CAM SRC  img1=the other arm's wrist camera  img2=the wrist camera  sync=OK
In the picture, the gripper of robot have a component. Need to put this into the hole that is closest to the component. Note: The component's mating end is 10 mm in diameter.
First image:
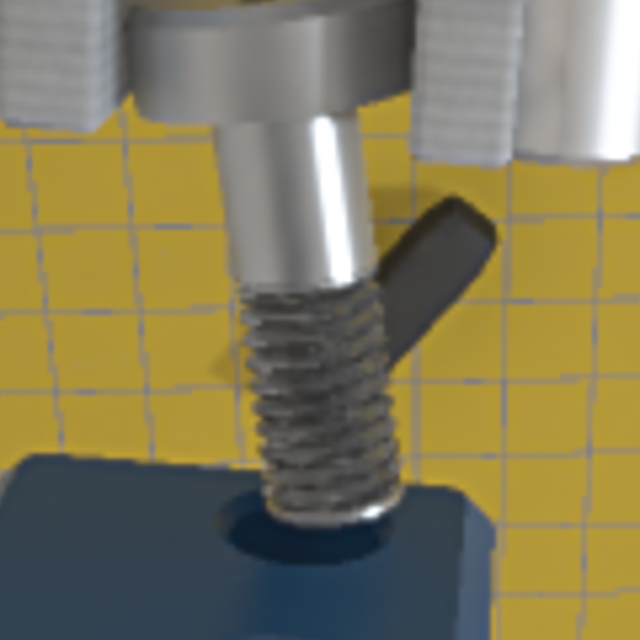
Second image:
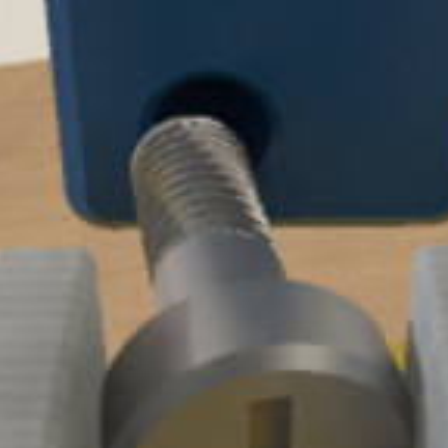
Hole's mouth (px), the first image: (304, 524)
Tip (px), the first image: (336, 501)
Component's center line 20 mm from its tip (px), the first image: (298, 222)
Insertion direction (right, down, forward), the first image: [-0.08, 0.89, 0.45]
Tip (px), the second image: (187, 163)
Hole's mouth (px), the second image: (210, 138)
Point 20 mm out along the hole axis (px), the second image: (202, 265)
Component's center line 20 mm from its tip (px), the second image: (226, 312)
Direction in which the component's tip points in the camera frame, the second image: [-0.17, -0.55, 0.82]
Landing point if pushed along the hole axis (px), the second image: (188, 158)
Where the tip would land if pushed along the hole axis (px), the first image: (335, 514)

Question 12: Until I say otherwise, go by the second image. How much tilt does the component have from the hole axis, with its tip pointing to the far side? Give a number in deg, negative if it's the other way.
-4

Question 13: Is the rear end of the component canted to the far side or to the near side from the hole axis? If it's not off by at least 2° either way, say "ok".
Far side

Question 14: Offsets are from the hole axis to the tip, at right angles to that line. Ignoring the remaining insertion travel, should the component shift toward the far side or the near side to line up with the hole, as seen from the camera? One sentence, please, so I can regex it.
It should shift toward the near side.

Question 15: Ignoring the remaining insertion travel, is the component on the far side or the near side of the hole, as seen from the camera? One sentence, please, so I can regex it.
It is on the far side.

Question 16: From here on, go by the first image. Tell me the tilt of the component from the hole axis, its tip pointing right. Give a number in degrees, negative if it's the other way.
10

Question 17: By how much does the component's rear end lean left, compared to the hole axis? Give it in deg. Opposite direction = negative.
10
